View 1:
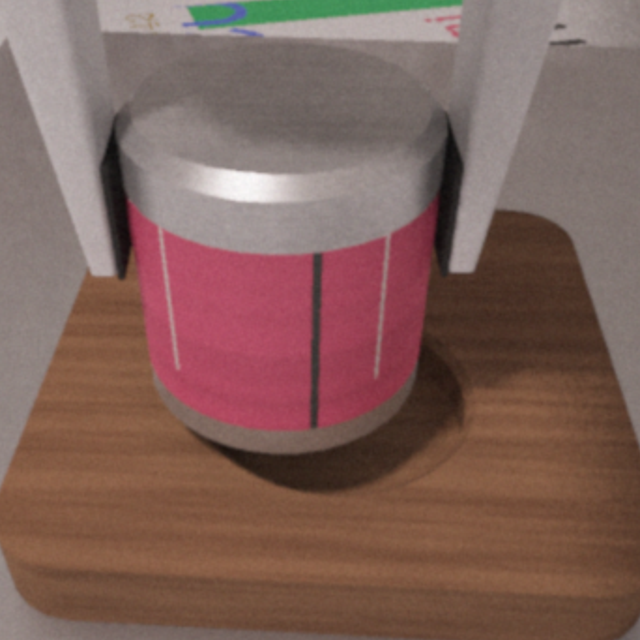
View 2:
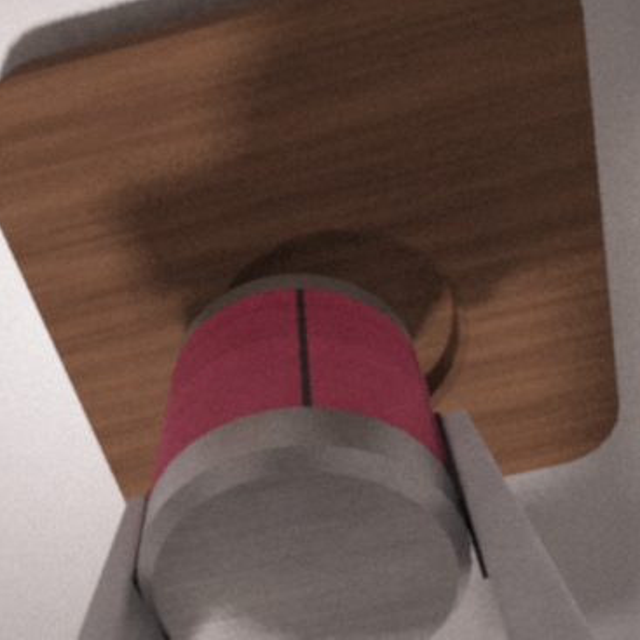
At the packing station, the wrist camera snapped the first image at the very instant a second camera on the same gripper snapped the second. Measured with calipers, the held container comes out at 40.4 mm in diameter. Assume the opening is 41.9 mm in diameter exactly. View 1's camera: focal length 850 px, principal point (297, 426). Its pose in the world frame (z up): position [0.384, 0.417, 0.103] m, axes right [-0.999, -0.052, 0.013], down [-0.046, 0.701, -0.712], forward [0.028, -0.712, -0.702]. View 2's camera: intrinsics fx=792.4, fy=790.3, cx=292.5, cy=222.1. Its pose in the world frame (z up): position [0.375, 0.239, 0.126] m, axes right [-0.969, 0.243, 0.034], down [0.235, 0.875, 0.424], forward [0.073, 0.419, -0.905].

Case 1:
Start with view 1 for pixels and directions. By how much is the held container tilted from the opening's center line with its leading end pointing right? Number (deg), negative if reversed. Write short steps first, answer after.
Leading end at (284, 367)
30 mm back along its center line: (282, 193)
If it were straight, that would be at (285, 193)
The difference has a component of 2.6 px left
At about 7.63 px/mm, that's 2.6 / 7.63 = 0.3 mm
Its tail end leans asin(0.3 / 30) = 1° that way, so its leading end points right
Answer: 1

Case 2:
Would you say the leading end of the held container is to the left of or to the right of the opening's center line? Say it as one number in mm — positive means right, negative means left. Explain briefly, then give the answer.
Leading end at (284, 367), opening at (334, 389)
Gap along the axis ≈ 4.4 mm
Pushed straight in, it lands at (284, 388)
Its miss has a component of 49.7 px left
Scale that way ≈ 6.27 px/mm
Offset = 49.7 / 6.27 = 7.9 mm
Answer: -7.9

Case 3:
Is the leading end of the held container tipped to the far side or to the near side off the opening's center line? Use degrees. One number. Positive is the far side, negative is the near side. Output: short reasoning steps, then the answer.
Leading end at (284, 367)
30 mm back along its center line: (282, 193)
If it were straight, that would be at (285, 193)
The difference has a component of 0.5 px to the near side
At about 3.9 px/mm, that's 0.5 / 3.9 = 0.1 mm
Its tail end leans asin(0.1 / 30) = 0° that way
Answer: 0
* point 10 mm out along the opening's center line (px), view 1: (337, 340)
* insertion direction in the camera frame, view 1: [-0.01, 0.71, 0.70]
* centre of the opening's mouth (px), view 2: (339, 346)
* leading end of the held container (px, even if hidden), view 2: (296, 373)
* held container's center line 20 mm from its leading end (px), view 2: (300, 456)
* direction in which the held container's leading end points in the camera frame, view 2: [-0.02, -0.43, 0.90]
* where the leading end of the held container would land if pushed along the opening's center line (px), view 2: (295, 358)
